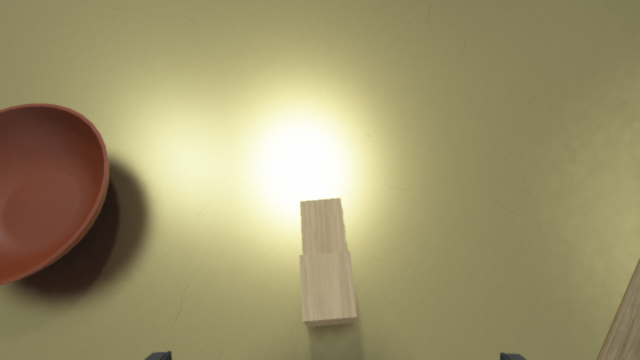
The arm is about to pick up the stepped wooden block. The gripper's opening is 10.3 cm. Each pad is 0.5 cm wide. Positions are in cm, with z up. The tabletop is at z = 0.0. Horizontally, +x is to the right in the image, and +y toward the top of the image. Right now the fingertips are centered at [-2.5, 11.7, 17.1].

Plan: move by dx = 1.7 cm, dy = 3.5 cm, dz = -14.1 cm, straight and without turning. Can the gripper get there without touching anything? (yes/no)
yes

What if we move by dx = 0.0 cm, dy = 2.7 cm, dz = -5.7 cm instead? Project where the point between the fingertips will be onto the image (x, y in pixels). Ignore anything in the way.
[332, 296]
